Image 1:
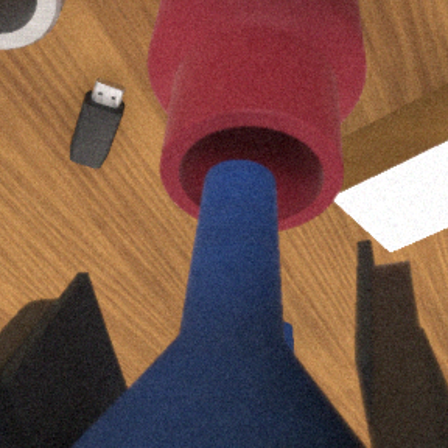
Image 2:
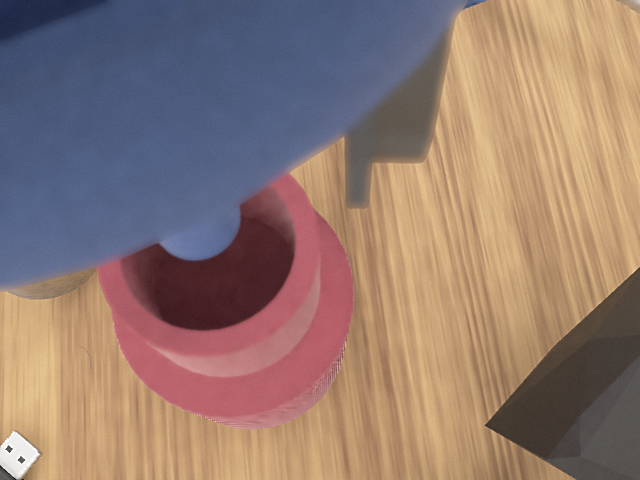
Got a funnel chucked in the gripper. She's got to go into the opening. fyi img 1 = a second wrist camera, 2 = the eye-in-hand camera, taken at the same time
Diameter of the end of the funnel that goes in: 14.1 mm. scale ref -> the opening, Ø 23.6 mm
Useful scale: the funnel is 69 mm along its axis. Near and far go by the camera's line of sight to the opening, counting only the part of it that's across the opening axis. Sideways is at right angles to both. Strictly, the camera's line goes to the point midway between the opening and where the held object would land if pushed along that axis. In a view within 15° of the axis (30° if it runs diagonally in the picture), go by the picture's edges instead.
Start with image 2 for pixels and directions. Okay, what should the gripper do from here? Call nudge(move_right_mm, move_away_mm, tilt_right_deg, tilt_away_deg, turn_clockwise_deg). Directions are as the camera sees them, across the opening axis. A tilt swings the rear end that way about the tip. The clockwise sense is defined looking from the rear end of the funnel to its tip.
nudge(-0.2, -2.6, 0, 0, 0)
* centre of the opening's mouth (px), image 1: [251, 178]
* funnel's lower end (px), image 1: [240, 184]
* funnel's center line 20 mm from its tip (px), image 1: [234, 291]
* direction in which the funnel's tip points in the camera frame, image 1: [-0.01, -0.64, 0.77]
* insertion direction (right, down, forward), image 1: [-0.01, -0.64, 0.77]
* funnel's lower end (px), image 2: [196, 218]
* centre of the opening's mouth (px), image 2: [207, 243]
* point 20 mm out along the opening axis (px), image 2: [176, 183]
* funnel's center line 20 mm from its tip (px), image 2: [161, 148]
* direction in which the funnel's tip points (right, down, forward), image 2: [0.01, 0.32, 0.95]
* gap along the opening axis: 3.2 mm
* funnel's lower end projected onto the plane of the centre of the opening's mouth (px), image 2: [201, 226]
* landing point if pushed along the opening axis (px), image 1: [241, 169]
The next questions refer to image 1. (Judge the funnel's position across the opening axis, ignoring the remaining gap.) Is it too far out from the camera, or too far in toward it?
Too far in toward the camera, 2.0 mm.
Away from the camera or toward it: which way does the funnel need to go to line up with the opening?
away
